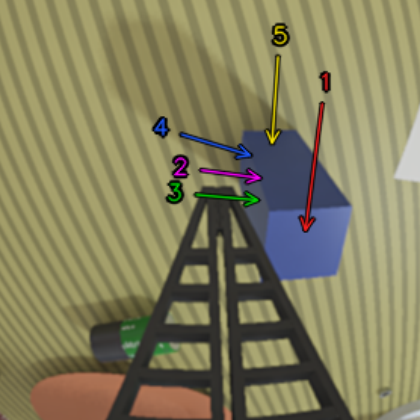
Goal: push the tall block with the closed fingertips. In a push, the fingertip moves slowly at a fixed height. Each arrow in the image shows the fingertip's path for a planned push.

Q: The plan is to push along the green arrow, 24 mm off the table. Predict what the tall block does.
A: It slides, and turns counterclockwise by about 30° (seen from above).
